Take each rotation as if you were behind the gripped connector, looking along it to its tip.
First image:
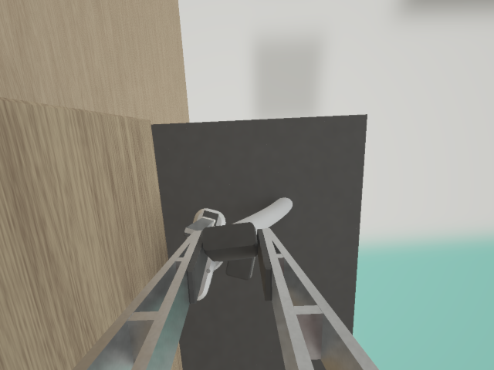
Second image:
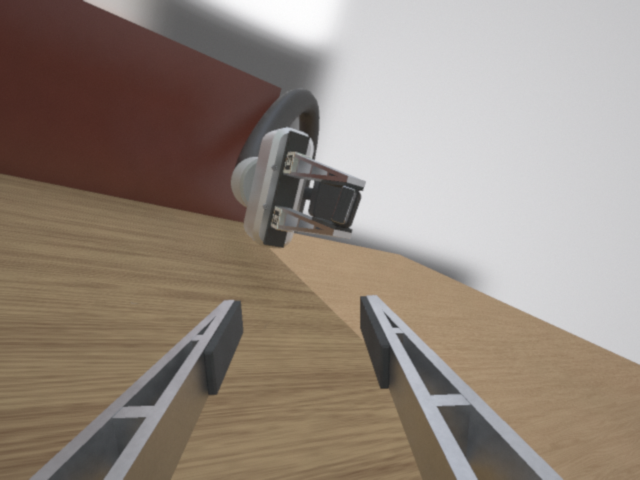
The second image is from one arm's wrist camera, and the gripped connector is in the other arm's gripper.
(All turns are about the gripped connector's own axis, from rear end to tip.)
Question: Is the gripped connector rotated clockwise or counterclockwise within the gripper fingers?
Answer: Counterclockwise
